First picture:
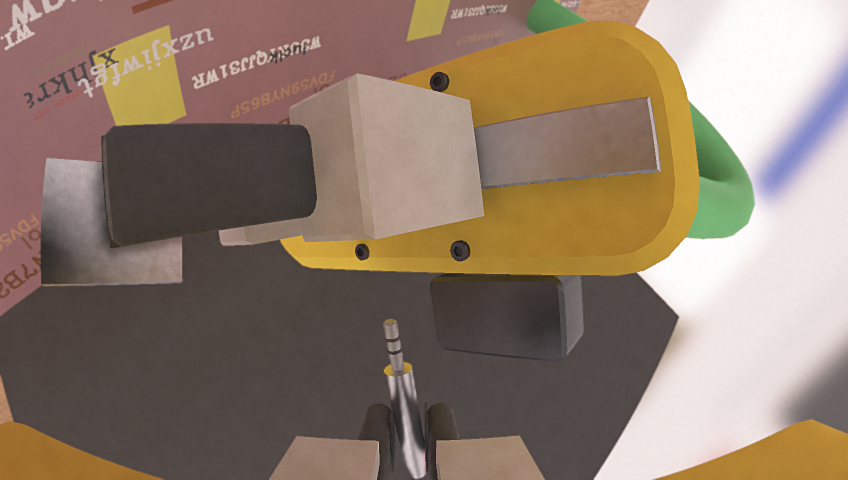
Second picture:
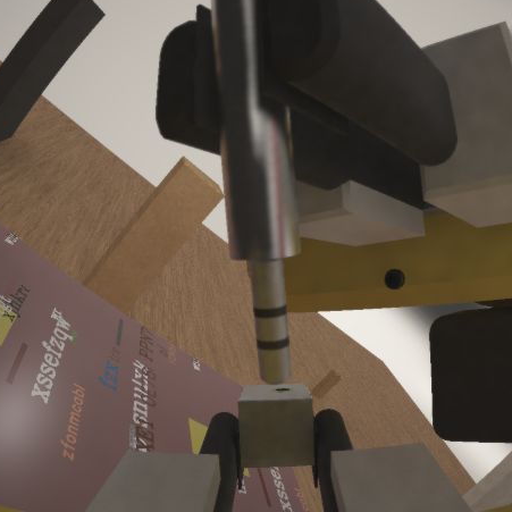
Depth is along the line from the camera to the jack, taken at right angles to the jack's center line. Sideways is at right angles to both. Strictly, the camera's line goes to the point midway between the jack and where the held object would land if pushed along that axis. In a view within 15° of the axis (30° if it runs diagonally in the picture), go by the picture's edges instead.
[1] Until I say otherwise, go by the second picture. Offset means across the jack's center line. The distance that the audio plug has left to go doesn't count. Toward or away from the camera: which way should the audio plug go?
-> Away from the camera
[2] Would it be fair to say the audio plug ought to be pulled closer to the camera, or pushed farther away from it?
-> pushed
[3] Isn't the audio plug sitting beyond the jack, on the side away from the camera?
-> No
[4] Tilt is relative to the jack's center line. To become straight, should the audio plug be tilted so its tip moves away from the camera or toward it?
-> It should be tilted so its tip moves toward the camera.
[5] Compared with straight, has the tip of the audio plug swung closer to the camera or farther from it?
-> farther
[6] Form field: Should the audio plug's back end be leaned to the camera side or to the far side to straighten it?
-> The back end should be leaned 15° to the far side.
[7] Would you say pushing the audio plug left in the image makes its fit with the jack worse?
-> Yes
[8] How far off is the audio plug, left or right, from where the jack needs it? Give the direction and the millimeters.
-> 0.9 mm left
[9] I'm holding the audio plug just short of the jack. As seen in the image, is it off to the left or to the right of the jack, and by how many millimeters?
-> To the left, 0.9 mm
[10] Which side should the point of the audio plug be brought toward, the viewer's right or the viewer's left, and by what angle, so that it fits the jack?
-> The viewer's left, 3°
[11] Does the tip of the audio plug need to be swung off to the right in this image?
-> No.
